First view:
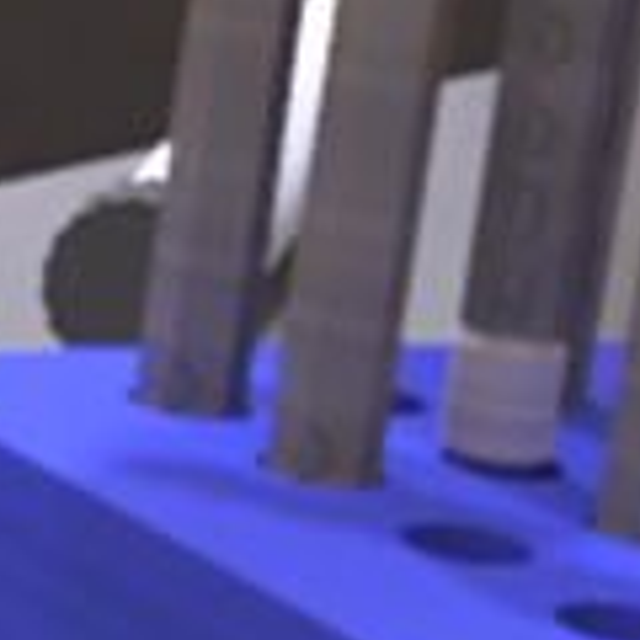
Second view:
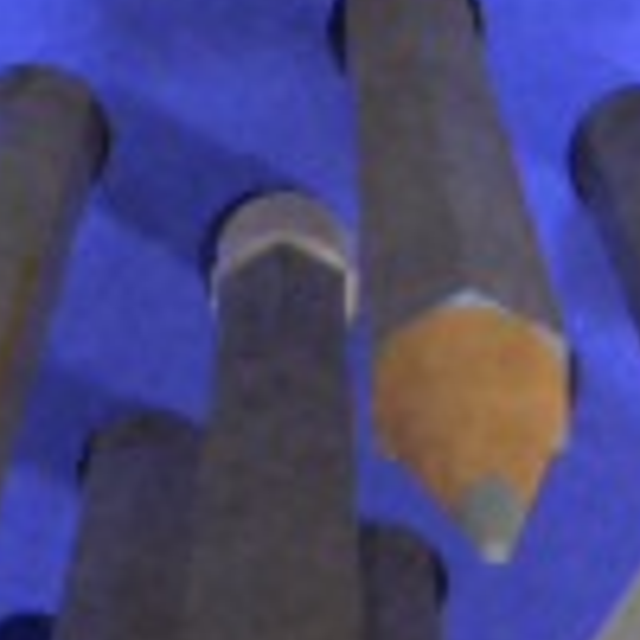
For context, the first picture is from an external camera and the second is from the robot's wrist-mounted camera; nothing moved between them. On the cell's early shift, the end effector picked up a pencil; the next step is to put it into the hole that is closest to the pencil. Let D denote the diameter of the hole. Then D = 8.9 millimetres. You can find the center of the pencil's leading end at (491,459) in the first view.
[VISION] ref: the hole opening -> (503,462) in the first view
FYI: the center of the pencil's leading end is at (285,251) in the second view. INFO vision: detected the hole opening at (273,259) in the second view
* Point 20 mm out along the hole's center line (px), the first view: (551,182)
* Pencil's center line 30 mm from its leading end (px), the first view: (563,33)
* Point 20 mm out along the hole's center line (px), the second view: (268,389)
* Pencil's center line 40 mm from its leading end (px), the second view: (277,559)
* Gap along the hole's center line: 0.1 mm
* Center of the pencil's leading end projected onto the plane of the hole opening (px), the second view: (285,250)
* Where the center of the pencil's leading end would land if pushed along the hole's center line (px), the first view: (491,461)
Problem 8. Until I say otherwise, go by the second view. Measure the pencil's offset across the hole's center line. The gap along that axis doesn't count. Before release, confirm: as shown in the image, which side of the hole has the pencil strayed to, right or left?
Right
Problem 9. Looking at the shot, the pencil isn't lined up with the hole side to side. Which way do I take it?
Left
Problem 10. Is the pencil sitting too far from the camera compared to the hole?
No
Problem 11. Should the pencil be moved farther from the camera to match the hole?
Yes
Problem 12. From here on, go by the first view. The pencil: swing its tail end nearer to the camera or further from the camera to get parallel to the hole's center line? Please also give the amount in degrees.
0 deg
